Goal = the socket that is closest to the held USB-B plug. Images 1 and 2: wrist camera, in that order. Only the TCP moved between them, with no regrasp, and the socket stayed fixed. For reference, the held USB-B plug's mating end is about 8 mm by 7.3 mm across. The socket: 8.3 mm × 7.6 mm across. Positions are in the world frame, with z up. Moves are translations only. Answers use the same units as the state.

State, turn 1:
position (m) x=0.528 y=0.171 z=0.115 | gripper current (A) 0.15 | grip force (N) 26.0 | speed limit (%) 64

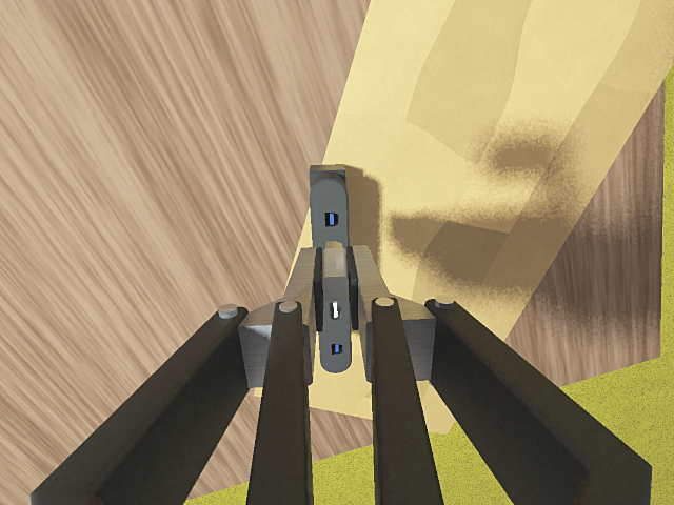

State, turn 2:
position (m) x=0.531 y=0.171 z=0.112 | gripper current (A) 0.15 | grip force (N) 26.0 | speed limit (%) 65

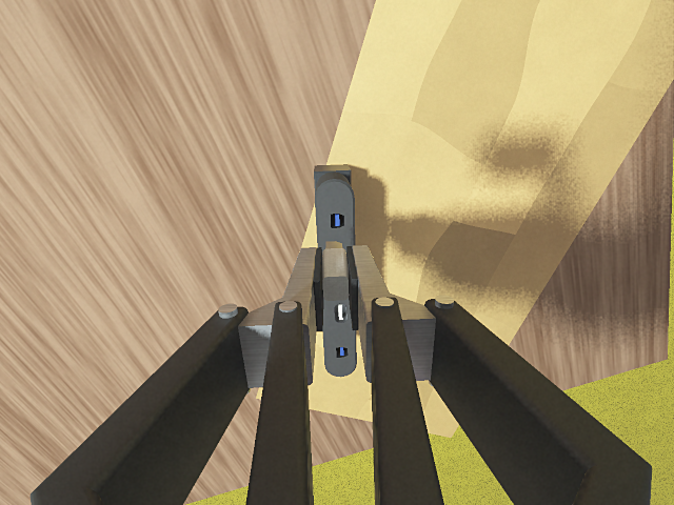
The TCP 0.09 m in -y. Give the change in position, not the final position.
x=0.000 y=-0.090 z=0.000
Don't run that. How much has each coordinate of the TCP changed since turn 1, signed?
x=0.003 y=0.000 z=-0.003
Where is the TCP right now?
x=0.531 y=0.171 z=0.112
